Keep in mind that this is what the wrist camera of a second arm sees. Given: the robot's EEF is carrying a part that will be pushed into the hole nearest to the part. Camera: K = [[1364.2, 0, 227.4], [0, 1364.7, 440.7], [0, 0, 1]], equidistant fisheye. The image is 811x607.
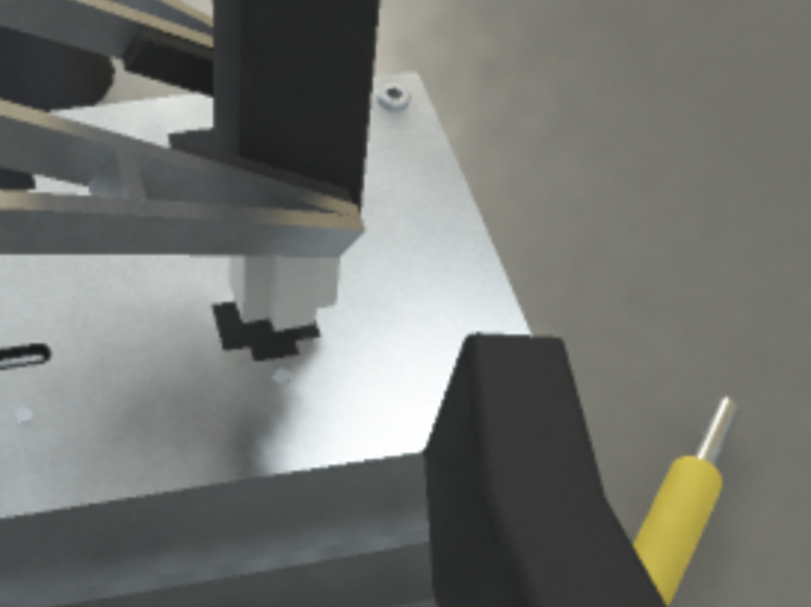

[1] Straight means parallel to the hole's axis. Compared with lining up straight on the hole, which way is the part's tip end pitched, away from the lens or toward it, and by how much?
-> Toward the lens, 5°
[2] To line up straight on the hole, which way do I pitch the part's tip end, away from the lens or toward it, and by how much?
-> Away from the lens, 5°
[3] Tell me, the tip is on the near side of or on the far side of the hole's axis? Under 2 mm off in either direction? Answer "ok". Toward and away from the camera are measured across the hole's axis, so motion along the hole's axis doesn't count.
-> ok
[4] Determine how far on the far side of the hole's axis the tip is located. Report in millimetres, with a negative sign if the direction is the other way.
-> +1
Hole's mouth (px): [265, 320]
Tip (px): [282, 296]
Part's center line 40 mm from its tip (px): [292, 25]
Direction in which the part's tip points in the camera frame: [0.00, 0.61, 0.80]
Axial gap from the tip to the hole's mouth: 4 mm
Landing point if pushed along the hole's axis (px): [279, 318]
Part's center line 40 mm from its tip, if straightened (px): [316, 47]
